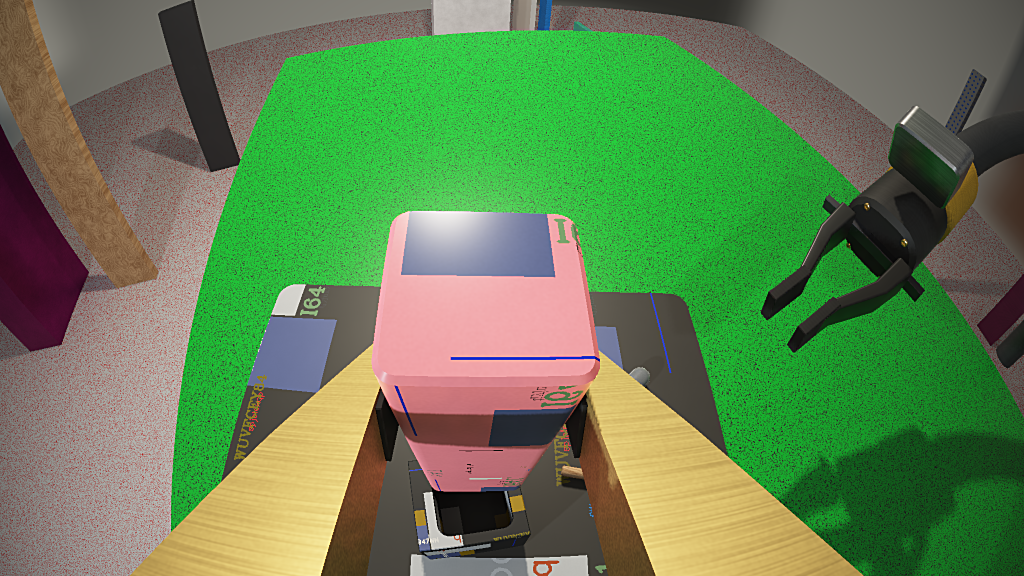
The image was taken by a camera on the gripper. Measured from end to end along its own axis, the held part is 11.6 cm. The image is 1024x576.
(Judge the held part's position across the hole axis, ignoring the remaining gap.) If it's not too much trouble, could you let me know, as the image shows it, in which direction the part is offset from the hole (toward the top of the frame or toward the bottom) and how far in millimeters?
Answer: Toward the top of the frame, 4 mm
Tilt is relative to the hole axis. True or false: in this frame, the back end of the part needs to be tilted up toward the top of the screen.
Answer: True
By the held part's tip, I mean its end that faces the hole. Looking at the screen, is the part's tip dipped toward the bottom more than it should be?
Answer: No
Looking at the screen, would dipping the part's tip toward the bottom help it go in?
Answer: Yes
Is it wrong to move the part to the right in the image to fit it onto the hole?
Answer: Yes
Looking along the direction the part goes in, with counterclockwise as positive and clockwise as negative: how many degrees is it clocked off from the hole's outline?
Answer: -8°
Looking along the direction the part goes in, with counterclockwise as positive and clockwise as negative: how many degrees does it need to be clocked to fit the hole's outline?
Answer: 8°
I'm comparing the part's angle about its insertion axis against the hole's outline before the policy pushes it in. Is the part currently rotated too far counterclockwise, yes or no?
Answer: No.
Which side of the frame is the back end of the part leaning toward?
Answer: Right
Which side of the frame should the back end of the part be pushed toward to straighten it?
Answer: Left
